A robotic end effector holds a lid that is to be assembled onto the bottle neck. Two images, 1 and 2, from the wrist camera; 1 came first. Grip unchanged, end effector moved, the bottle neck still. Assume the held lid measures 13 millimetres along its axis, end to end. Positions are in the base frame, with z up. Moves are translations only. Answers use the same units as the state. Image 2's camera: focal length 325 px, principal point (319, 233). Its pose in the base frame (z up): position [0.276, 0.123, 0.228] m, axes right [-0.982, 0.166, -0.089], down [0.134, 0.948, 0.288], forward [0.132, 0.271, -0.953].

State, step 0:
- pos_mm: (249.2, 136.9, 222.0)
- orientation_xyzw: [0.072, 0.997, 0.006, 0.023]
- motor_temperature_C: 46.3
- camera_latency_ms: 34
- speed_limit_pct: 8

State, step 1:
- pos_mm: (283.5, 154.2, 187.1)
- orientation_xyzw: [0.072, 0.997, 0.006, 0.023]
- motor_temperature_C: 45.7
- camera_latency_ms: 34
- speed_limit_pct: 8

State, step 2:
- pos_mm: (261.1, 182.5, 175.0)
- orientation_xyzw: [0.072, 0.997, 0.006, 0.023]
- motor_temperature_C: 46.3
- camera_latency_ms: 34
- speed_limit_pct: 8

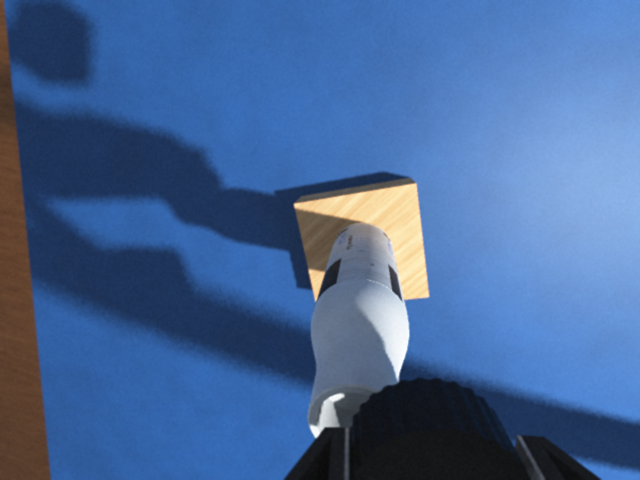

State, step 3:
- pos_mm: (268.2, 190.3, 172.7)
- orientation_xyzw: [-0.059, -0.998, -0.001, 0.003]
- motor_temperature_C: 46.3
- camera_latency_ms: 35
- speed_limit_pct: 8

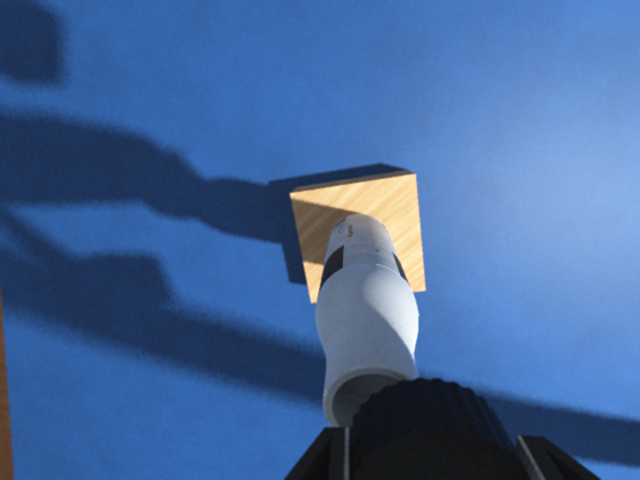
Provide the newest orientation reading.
[-0.059, -0.998, -0.001, 0.003]

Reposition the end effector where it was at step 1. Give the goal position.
(283.5, 154.2, 187.1)

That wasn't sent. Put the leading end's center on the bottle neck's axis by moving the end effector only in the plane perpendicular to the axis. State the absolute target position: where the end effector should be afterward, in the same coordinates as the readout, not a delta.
(278.8, 188.7, 172.7)
